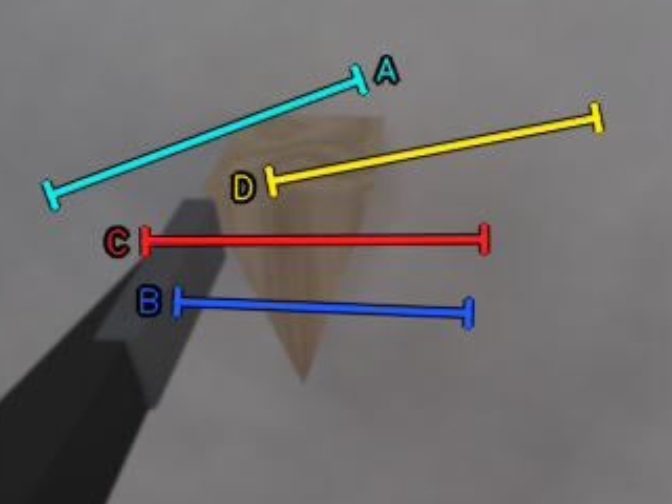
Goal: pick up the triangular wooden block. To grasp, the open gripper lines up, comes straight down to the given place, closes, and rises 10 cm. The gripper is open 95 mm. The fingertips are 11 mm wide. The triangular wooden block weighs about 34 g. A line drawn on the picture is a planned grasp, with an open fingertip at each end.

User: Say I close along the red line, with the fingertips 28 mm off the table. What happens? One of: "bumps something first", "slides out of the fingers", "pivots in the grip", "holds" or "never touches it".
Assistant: holds
